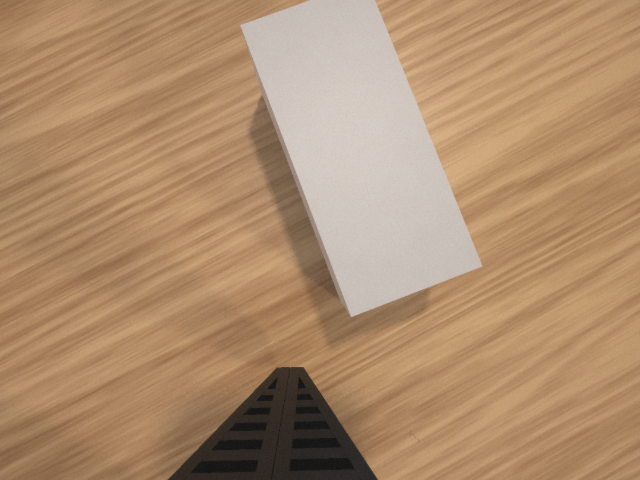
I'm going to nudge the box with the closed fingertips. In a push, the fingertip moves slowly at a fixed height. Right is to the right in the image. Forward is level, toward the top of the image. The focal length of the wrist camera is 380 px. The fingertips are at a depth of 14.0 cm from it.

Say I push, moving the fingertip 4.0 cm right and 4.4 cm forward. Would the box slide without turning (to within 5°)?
No.
